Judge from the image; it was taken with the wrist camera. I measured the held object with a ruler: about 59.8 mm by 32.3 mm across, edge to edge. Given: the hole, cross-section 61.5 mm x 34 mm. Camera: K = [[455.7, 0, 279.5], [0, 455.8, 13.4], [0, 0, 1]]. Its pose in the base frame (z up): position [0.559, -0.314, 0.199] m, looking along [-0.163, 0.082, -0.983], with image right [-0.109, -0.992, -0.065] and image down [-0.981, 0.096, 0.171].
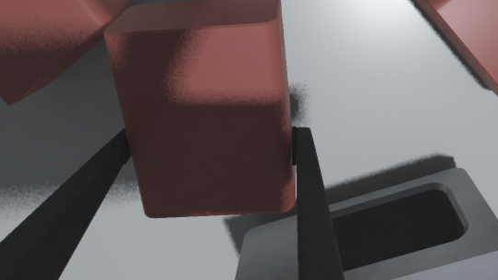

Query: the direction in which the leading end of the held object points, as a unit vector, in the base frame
[-0.99, 0.03, -0.17]

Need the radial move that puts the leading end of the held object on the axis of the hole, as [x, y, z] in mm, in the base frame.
[13.5, -53.2, 3.9]

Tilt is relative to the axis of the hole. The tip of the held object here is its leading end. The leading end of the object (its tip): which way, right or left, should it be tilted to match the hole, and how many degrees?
Right, 13°

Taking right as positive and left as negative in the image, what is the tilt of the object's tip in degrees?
-13°

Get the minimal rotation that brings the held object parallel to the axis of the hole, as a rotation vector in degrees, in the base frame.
[-2, 9, 16]

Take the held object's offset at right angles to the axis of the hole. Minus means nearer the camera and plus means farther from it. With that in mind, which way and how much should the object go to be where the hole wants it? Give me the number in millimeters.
-16.6 mm

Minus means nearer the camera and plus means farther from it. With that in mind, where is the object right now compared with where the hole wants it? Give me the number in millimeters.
+16.6 mm

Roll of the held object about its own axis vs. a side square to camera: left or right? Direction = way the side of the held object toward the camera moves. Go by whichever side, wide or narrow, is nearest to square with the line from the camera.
left

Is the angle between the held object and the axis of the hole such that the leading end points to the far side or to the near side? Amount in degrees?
far side, 13 degrees

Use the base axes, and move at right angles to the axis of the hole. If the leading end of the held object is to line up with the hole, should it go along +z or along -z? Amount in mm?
+z, 3.9 mm

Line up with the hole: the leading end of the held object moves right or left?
right

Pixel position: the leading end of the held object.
(223, 187)

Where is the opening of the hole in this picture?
(378, 226)

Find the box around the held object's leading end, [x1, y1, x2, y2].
[142, 160, 294, 218]

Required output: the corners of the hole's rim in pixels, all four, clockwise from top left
(306, 222), (441, 182), (468, 232), (305, 278)

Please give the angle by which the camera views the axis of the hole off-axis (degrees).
55 degrees

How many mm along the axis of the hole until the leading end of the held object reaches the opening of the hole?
33.7 mm

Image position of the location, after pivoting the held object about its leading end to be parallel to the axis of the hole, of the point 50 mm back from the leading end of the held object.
(177, 78)
